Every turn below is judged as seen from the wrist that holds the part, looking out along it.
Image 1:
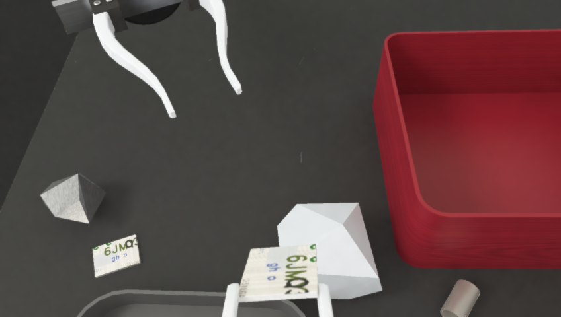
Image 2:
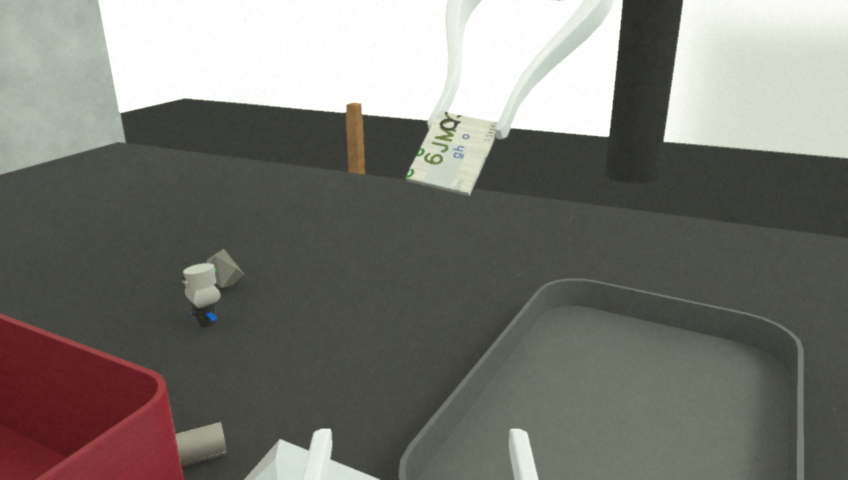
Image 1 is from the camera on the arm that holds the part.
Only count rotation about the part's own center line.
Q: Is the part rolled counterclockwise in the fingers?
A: Yes
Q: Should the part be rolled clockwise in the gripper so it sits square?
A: Yes
